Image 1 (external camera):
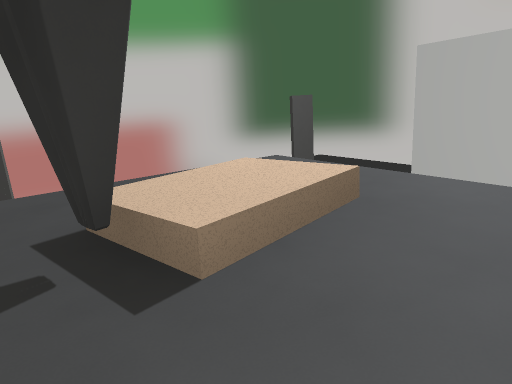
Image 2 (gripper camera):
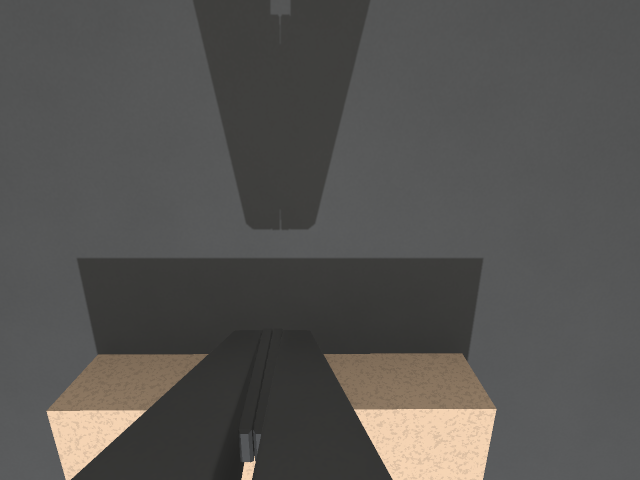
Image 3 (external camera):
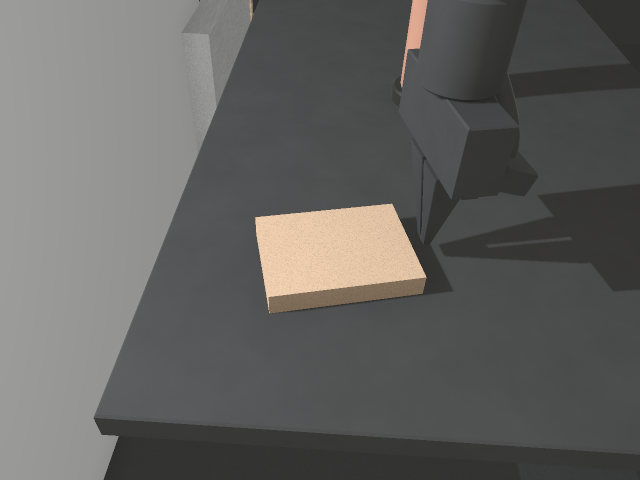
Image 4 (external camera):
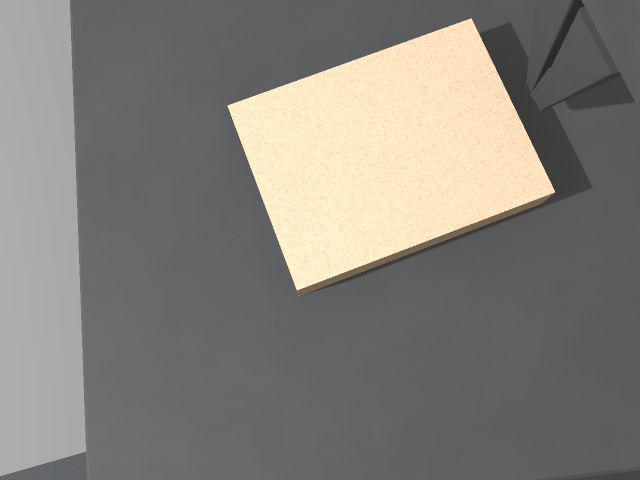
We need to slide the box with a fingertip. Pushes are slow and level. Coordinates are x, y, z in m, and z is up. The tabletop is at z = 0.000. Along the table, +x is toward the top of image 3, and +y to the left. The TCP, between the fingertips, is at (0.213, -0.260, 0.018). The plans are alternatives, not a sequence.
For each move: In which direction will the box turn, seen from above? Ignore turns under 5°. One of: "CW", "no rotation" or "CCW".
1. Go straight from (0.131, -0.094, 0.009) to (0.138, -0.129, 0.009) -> CCW
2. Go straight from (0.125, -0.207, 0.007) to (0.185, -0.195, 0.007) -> CCW
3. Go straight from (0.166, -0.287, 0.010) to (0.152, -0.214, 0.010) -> CW
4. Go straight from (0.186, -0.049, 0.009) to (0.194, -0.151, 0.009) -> no rotation
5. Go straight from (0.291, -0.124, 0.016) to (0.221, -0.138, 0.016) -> CCW
